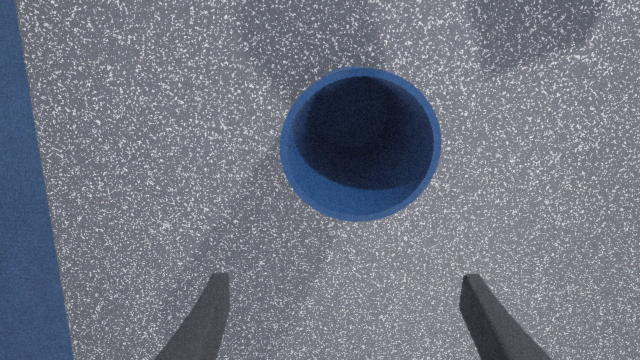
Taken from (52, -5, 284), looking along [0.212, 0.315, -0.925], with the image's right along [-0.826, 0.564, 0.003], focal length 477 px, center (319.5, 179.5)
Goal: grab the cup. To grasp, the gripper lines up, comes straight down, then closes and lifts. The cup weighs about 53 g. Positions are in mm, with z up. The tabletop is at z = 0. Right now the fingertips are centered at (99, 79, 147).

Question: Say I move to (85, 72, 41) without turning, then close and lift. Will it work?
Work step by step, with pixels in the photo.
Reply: Open fingertips: (276, 150) and (423, 151)
Their height above the table: 41 mm
Way in: clear.
The fingers overlap it by 34 mm from their tips.
Width at the pads: 71 mm
Once gripped, the pads press on it about 10° from head-on.
Weight: about 53 g
Center of mass: (354, 125), 13 mm horizontally from the middle of where it's gripped
The pads can hold that.
Answer: Yes.

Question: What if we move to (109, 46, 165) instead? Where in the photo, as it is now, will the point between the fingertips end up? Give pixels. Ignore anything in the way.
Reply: (258, 264)

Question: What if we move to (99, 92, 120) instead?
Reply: (358, 270)
